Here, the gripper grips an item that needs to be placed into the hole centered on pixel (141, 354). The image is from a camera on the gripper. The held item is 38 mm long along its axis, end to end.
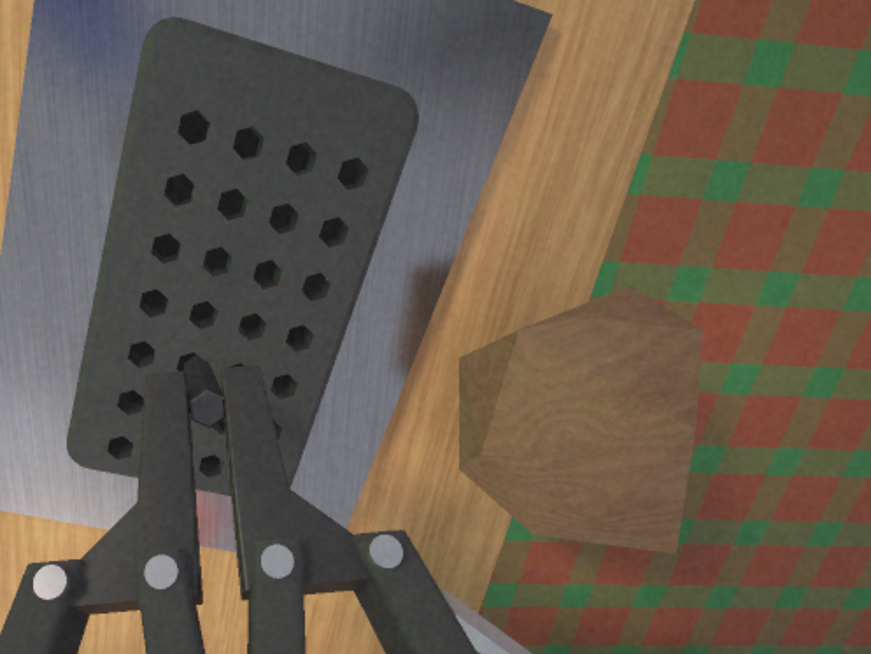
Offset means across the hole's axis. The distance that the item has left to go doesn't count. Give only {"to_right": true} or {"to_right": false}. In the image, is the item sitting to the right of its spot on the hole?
{"to_right": true}
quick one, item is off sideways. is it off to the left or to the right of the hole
to the right
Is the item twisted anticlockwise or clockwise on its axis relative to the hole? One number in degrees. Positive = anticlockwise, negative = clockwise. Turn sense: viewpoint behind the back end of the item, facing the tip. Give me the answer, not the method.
18.7
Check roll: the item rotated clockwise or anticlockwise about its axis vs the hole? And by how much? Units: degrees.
Anticlockwise, 18.7 degrees
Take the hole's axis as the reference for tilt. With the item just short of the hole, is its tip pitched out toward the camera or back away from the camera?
Back away from the camera
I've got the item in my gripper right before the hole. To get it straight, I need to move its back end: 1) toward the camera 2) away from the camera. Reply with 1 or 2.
2
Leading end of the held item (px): (196, 369)
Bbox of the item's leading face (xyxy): [183, 355, 209, 382]
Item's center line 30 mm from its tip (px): (205, 398)
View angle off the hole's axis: 19.3 degrees
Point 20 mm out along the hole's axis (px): (136, 387)
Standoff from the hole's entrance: 8 mm
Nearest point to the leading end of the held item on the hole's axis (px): (140, 366)
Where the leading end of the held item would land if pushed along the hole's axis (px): (195, 357)
